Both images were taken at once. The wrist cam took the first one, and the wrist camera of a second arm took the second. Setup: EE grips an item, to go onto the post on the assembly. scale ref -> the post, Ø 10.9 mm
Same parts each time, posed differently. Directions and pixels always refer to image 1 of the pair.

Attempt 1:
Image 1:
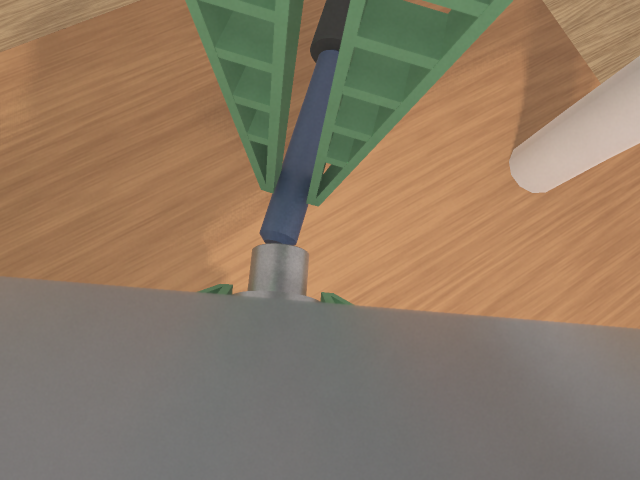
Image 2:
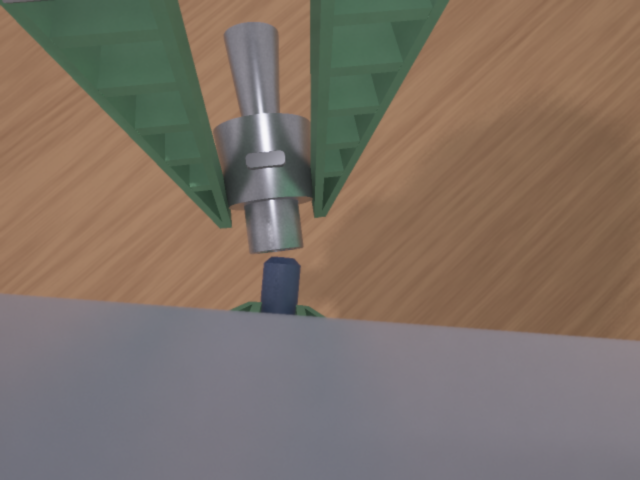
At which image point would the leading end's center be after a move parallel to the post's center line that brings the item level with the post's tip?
(282, 246)
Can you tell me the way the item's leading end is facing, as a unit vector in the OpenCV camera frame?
[0.06, -0.94, 0.33]

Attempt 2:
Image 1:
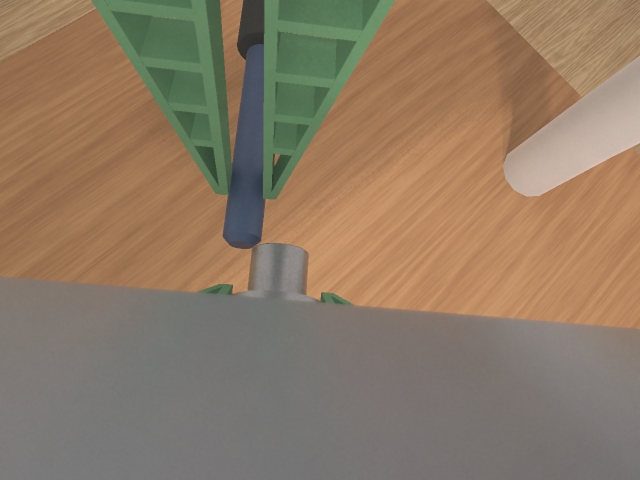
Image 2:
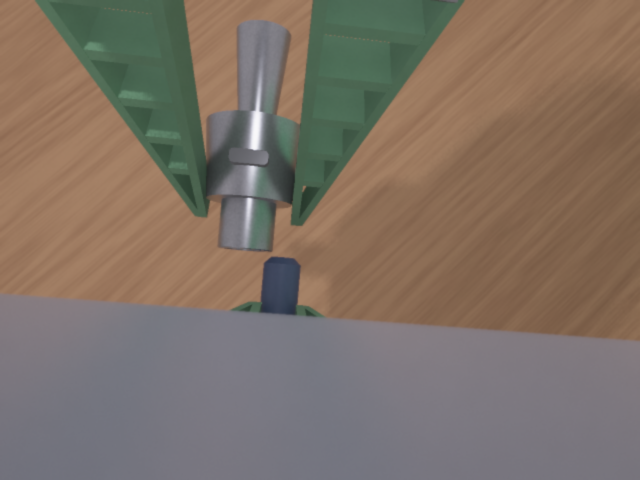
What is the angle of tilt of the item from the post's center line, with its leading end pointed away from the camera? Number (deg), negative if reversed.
0
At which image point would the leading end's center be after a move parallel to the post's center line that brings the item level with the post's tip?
(280, 247)
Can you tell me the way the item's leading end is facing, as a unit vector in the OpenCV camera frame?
[0.06, -0.94, 0.33]

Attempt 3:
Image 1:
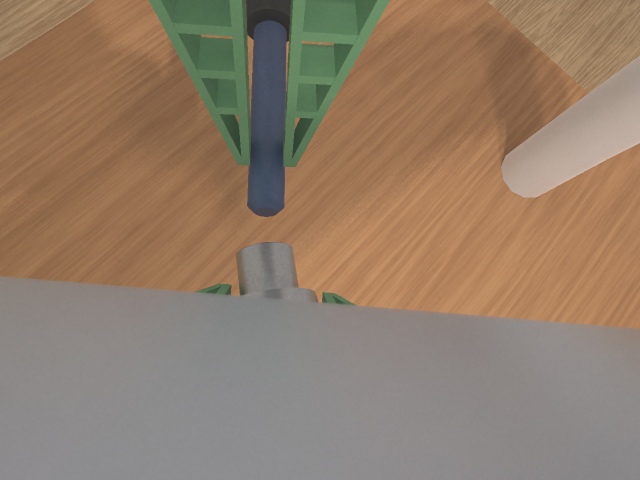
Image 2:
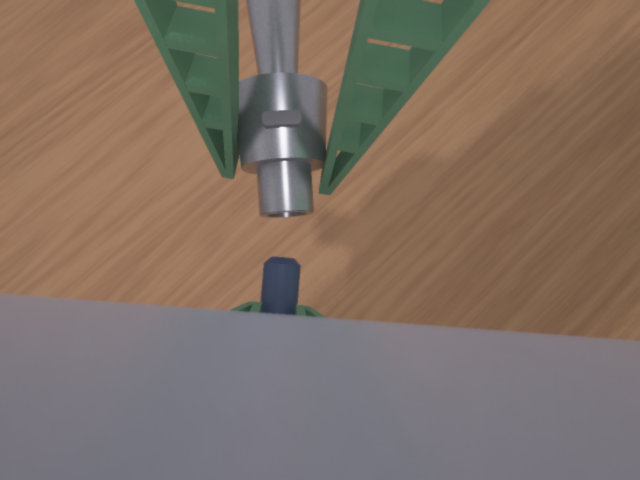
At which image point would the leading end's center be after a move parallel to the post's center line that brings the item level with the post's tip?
(265, 210)
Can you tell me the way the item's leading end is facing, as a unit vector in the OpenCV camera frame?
[-0.16, -0.93, 0.32]
